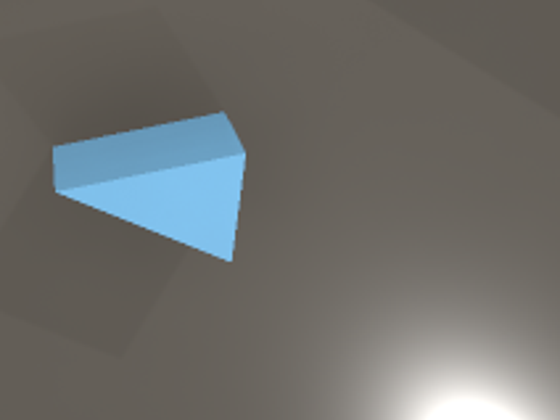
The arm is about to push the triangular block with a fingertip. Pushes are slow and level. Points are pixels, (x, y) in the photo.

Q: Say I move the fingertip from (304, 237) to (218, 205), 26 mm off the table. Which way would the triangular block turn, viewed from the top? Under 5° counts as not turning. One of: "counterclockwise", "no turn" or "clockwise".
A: no turn
